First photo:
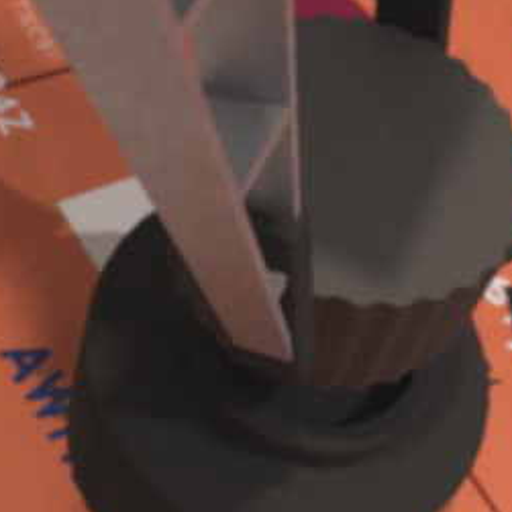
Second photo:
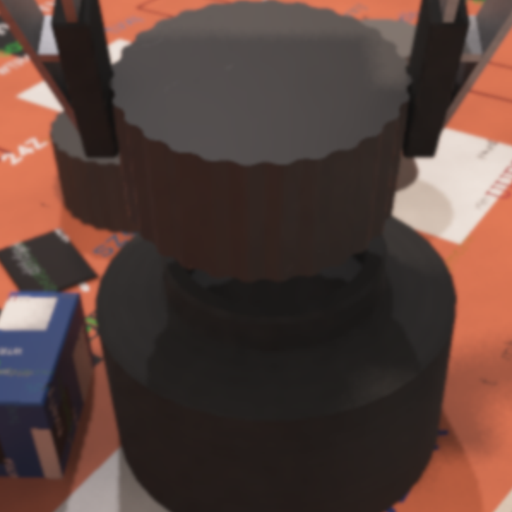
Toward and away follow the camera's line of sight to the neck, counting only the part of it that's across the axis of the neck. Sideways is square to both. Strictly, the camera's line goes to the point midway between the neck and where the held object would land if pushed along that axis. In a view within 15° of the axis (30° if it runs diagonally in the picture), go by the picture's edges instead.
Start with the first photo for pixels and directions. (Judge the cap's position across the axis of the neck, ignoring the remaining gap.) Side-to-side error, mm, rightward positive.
-6 mm
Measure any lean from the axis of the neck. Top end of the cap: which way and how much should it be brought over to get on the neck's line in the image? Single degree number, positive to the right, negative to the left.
6°
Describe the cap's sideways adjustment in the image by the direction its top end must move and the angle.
Right, 6°
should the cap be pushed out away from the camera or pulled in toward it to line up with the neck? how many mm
pulled in toward the camera, 2 mm
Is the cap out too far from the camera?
Yes
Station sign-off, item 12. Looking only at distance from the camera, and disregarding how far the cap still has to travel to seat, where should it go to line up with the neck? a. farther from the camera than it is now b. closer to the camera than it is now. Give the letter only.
b
